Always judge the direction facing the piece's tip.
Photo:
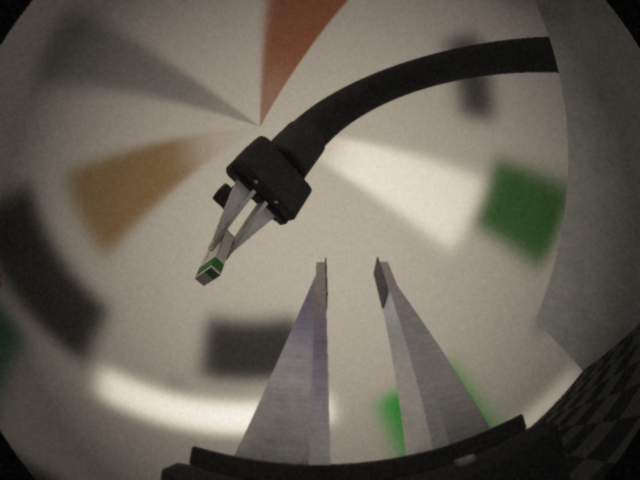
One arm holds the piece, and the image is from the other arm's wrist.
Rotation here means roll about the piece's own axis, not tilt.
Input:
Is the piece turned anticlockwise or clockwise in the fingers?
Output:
Clockwise
